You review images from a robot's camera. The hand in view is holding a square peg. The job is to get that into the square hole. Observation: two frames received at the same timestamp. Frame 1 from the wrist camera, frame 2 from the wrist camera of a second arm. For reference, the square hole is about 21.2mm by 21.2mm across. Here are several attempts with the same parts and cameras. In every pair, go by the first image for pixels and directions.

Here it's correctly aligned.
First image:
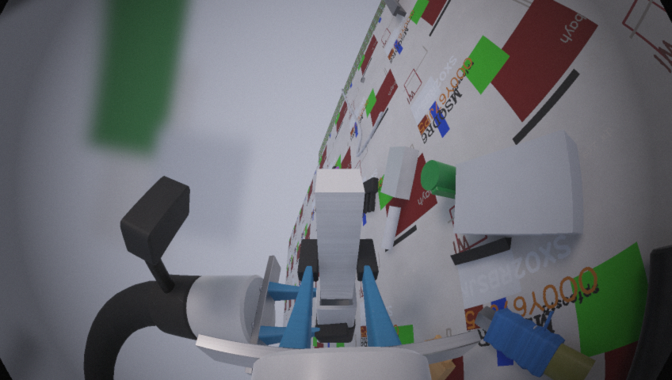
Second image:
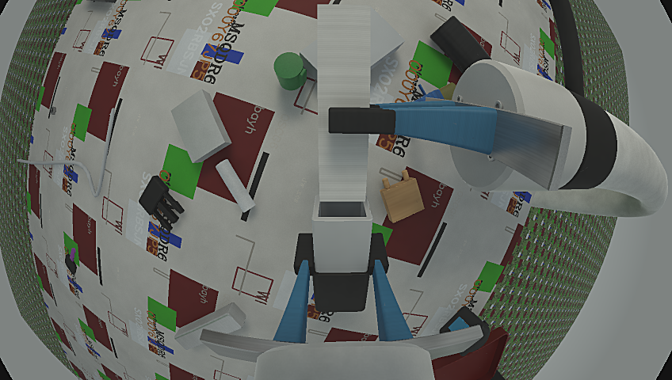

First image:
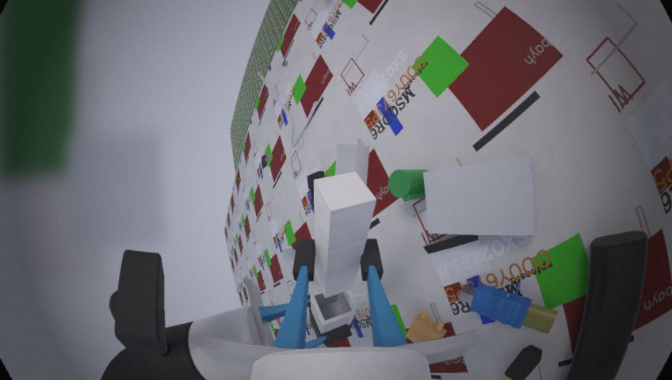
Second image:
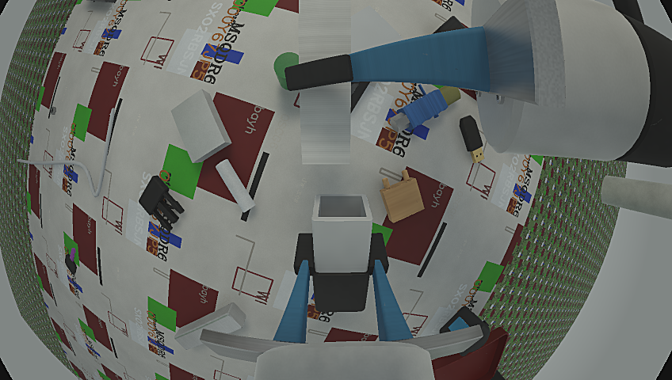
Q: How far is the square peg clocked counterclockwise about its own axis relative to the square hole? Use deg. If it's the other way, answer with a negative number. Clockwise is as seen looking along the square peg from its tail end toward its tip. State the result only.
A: -1.2
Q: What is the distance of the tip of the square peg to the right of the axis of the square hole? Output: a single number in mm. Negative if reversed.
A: -2
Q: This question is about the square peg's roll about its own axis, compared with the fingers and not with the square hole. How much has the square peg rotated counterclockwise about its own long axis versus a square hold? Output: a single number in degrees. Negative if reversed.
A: 21.3
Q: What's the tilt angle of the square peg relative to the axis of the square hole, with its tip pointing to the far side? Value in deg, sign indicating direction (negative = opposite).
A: 0.1
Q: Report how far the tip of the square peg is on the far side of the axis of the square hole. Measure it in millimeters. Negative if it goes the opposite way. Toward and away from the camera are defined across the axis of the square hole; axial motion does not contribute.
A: 7
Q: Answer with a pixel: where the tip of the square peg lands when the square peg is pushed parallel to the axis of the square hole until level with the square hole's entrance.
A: (331, 294)

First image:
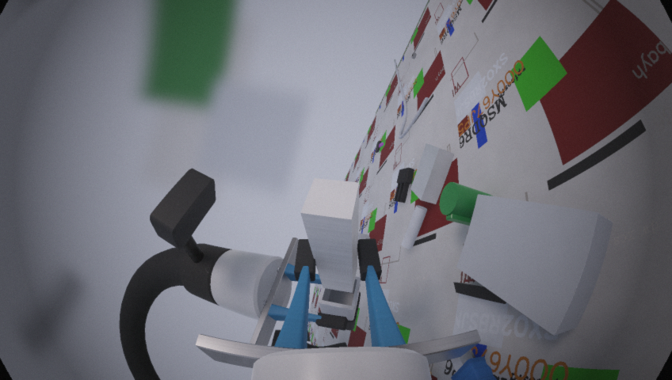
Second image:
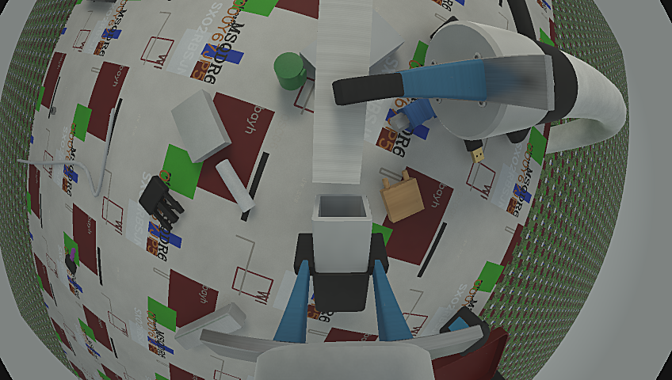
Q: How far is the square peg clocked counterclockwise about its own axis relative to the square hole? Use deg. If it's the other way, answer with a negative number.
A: 0.9
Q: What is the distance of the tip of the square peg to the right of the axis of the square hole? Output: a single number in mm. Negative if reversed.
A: 1
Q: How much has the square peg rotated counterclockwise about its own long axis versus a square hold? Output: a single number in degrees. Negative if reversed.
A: -12.7
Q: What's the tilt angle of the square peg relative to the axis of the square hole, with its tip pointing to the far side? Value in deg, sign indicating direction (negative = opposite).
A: 2.5
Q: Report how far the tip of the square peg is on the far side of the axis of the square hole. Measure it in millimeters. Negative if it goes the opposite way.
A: 3
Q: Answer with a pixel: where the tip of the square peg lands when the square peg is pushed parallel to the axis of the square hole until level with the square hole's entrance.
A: (341, 286)

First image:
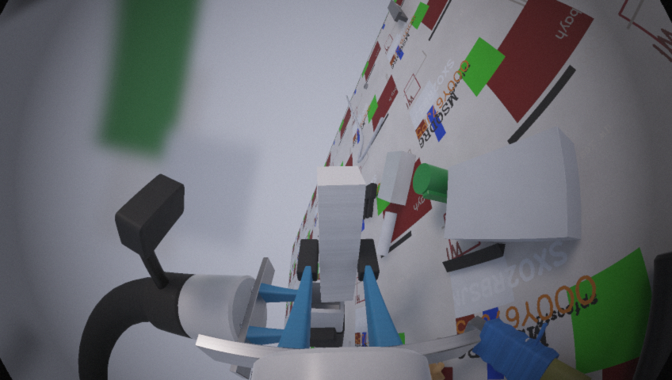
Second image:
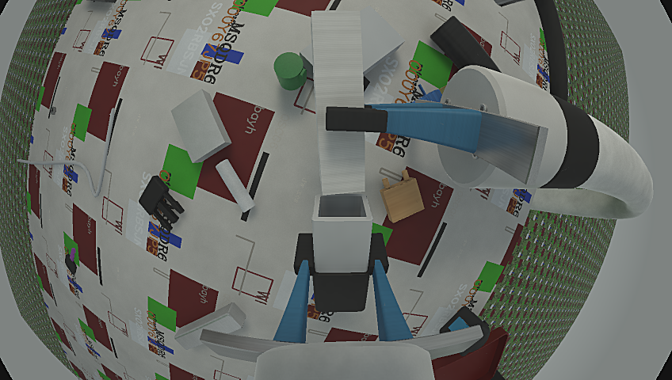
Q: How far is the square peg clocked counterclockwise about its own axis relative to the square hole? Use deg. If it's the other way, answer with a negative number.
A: 6.3
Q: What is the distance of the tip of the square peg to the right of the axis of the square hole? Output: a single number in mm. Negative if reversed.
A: 8
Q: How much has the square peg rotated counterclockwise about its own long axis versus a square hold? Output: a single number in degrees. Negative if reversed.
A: 4.1
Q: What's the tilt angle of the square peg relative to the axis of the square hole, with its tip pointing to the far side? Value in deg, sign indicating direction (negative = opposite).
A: -2.7
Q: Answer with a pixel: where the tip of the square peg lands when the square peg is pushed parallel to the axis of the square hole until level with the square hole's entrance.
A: (335, 295)
